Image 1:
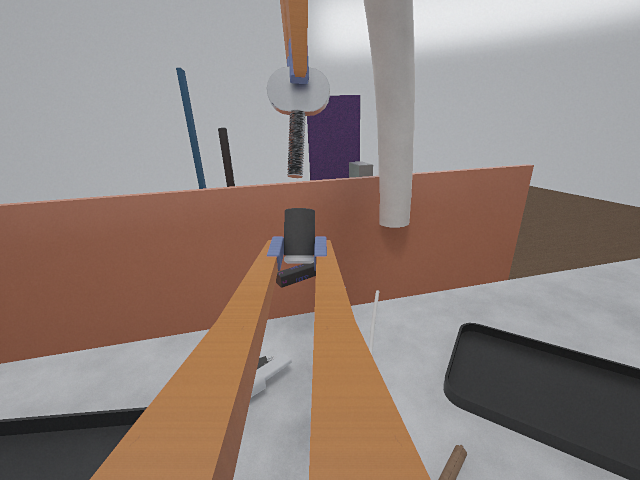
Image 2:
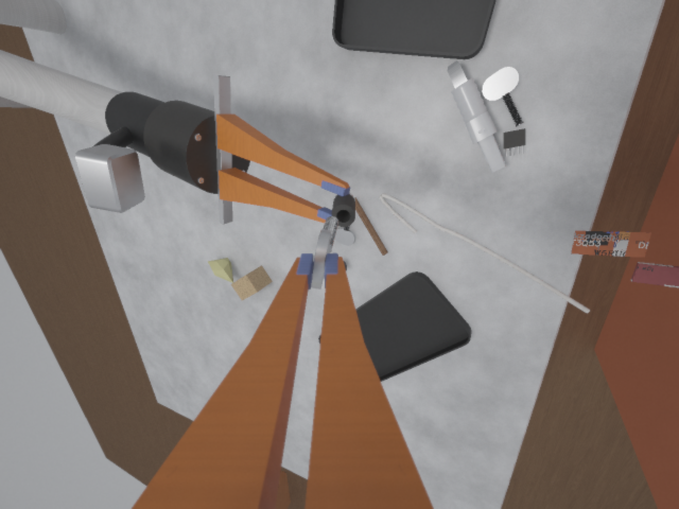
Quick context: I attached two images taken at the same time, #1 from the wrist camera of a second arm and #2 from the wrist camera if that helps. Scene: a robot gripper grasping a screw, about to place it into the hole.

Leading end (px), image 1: [295, 176]
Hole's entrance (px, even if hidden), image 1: [299, 210]
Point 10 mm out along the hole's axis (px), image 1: [299, 190]
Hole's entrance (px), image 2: [343, 216]
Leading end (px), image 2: [332, 221]
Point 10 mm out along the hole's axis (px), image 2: [342, 222]
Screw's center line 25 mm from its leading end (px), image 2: [326, 242]
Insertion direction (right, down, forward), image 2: [0.03, -0.52, 0.86]
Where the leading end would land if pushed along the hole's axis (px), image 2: [333, 211]
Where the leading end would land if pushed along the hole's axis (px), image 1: [294, 208]

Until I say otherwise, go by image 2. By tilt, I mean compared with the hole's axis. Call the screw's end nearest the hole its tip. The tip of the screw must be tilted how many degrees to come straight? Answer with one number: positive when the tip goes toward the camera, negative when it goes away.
-2°

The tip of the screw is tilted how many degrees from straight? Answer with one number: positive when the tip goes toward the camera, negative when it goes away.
+2°

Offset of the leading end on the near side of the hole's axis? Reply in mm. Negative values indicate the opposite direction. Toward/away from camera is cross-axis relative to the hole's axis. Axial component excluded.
+2.2

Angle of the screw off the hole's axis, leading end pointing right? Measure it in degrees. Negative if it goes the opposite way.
+4

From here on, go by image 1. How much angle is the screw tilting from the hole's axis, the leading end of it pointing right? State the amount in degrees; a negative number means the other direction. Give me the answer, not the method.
-2

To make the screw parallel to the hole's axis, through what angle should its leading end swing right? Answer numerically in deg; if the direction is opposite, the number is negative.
+2
